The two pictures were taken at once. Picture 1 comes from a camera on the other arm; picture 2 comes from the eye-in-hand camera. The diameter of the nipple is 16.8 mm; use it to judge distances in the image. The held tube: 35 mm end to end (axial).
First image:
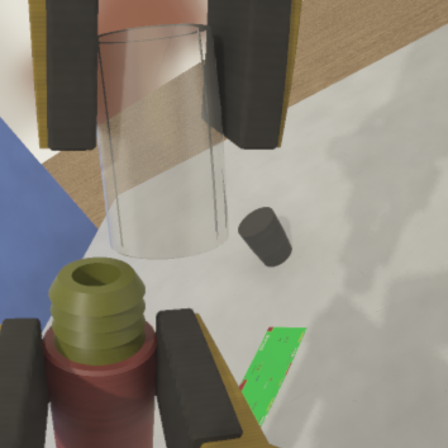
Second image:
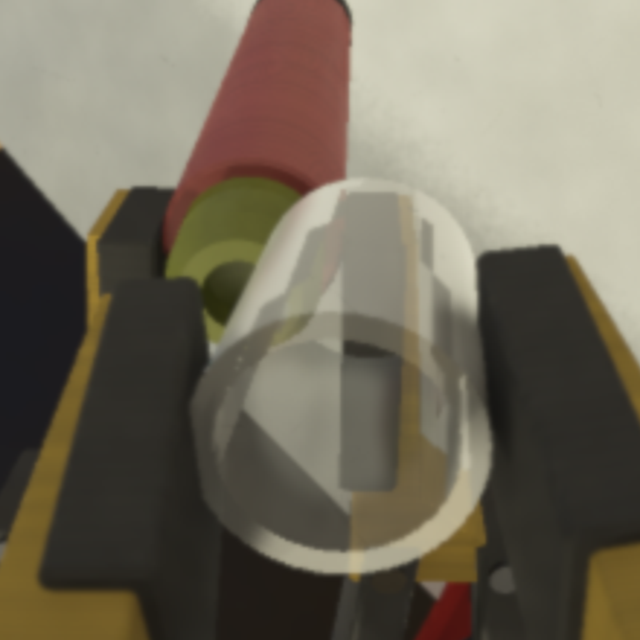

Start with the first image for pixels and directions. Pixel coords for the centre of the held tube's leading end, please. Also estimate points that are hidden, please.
[169, 238]

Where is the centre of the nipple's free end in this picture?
[96, 274]

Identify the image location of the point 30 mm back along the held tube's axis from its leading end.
[151, 64]

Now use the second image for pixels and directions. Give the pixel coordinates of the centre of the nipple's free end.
[240, 296]

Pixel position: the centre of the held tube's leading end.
[368, 279]

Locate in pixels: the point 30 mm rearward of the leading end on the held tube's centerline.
[343, 417]

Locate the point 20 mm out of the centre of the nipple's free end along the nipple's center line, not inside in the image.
[217, 400]

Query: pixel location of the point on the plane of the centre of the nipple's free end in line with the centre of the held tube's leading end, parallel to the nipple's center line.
[368, 262]

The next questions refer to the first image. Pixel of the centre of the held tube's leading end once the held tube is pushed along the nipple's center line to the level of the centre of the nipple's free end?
[169, 258]

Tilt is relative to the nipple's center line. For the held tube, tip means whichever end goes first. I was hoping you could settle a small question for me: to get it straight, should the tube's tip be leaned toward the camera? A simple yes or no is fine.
No

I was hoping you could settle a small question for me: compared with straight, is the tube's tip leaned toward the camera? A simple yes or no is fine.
Yes

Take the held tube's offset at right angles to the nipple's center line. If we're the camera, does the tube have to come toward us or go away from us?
toward us

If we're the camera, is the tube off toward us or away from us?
away from us
